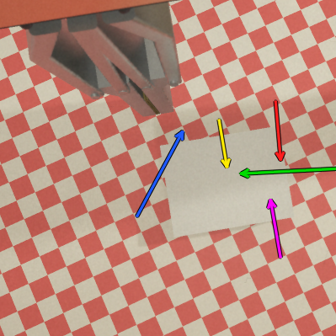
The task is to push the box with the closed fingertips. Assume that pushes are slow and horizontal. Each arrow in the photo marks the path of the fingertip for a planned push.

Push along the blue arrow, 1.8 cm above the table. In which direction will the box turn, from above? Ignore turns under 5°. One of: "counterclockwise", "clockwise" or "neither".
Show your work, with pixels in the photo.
The push goes from (137, 216) to (182, 131).
In the photo, it goes mostly up.
The center of mass is at (227, 183).
The push's line passes left of the center of mass.
Pushing up, left of the center of mass, turns it clockwise.
Answer: clockwise
